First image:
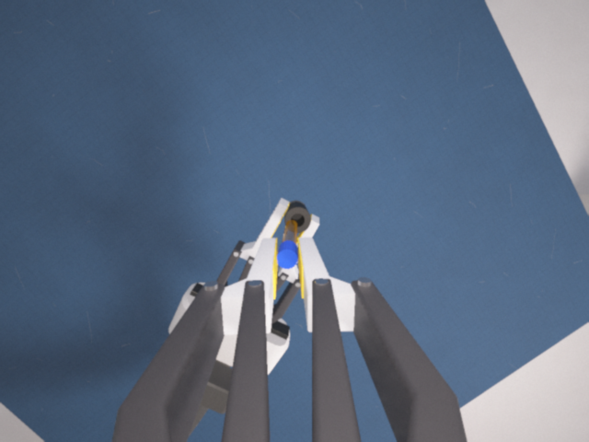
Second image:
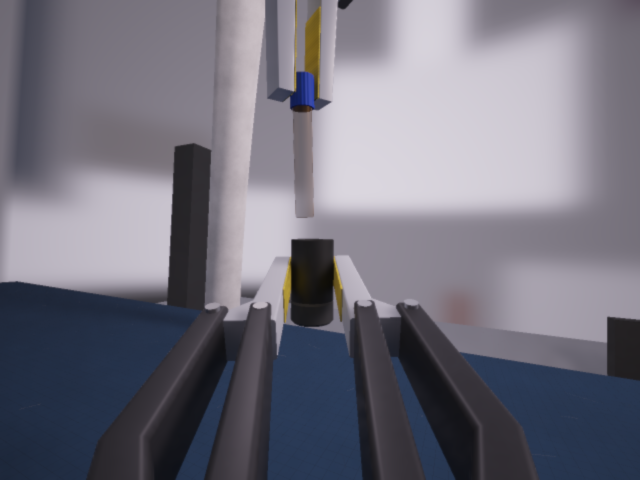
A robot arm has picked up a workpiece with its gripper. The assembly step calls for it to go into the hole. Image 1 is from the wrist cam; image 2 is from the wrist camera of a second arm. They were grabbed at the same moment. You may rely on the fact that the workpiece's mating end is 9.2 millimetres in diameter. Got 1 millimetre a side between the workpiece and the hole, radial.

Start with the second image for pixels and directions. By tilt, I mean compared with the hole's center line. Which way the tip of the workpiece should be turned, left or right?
It should be turned to the left.

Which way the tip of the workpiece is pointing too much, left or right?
It points too much to the right.

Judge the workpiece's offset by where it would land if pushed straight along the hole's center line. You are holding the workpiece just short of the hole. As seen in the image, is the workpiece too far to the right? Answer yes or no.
No

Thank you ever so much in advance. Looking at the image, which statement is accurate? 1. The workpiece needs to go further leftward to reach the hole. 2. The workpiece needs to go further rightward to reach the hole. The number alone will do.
2

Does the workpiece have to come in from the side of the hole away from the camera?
No

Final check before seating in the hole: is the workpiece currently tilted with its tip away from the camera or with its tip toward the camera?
It is tilted with its tip 4° away from the camera.

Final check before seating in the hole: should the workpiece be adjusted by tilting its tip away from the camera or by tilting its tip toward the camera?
It should be adjusted by tilting its tip 4° toward the camera.
